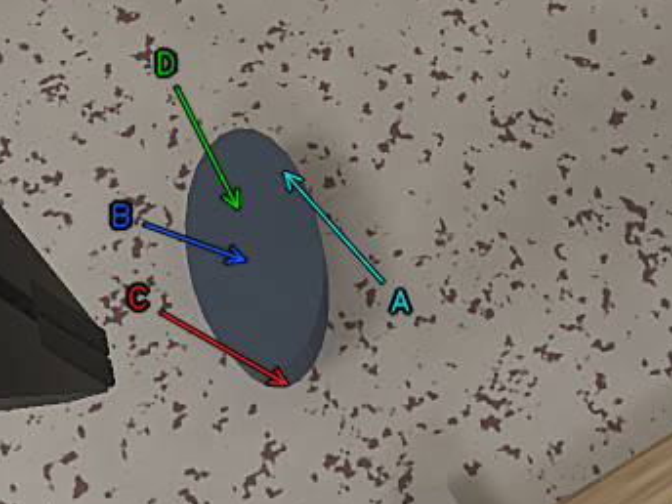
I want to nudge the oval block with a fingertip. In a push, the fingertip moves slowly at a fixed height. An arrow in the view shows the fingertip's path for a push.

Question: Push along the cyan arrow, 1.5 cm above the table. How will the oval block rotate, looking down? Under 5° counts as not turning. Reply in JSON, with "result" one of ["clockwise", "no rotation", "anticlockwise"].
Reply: {"result": "anticlockwise"}
